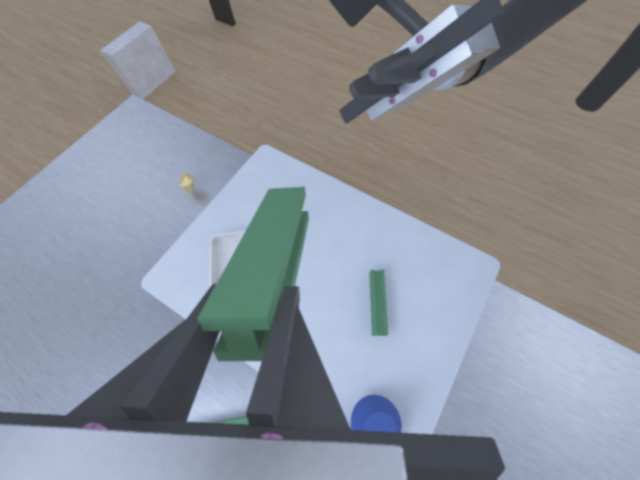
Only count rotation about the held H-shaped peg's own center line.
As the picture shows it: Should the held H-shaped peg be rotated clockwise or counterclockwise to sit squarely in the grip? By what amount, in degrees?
clockwise, 4.7°

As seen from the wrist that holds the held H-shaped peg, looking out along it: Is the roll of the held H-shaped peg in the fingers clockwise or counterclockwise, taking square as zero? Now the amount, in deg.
counterclockwise, 4.7°

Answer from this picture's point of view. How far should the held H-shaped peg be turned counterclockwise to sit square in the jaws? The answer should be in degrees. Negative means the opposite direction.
-4.7
